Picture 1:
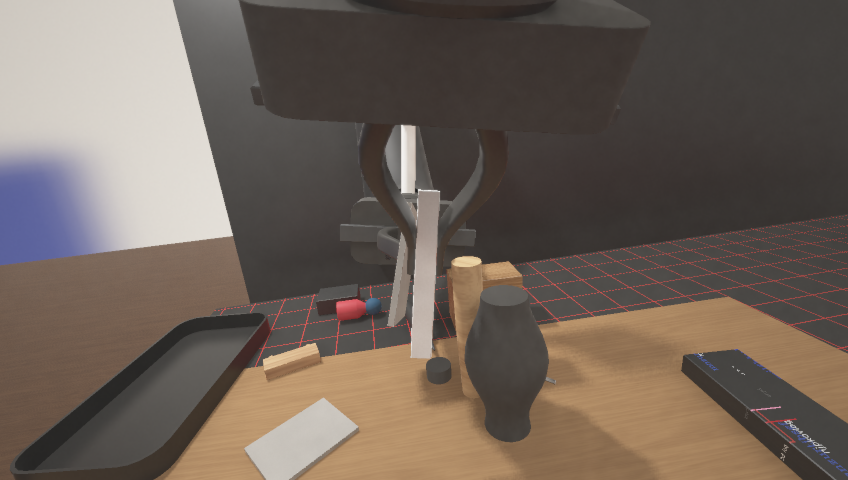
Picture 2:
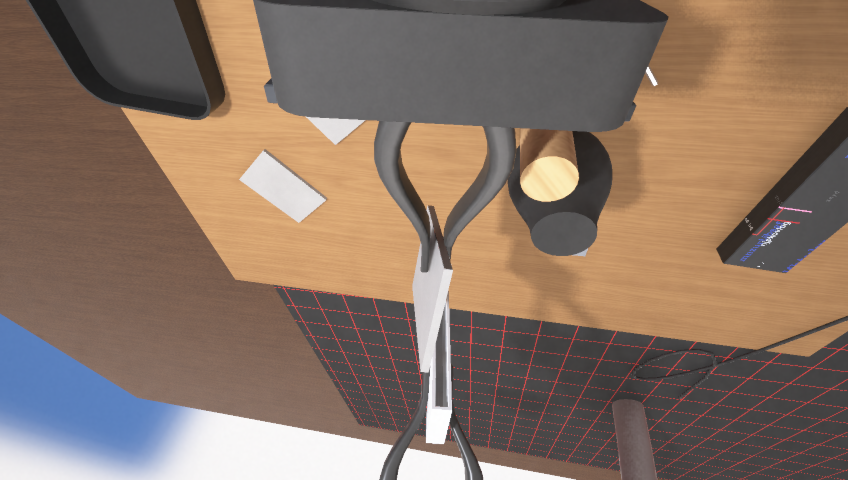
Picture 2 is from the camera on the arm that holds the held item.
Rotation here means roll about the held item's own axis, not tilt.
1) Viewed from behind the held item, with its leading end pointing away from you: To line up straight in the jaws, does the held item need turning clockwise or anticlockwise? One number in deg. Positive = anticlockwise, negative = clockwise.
-6
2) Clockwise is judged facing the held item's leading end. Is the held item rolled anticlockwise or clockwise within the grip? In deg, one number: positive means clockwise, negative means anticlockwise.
6
